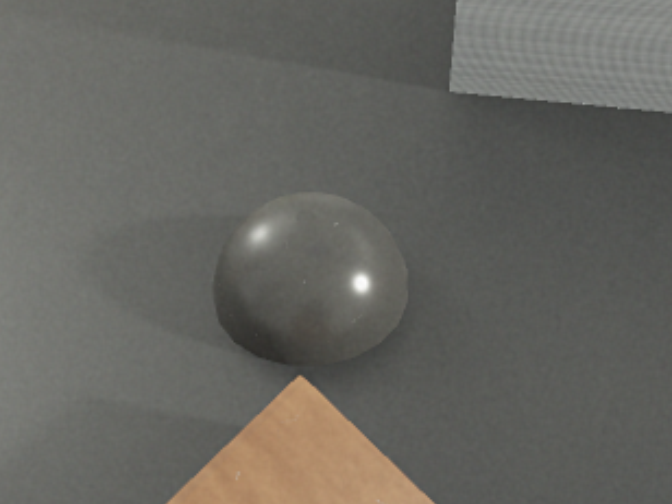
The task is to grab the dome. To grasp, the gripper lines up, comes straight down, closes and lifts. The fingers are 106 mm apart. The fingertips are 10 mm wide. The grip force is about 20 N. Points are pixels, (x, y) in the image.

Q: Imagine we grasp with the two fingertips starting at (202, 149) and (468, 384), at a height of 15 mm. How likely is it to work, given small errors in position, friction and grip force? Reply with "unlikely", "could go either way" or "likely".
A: could go either way
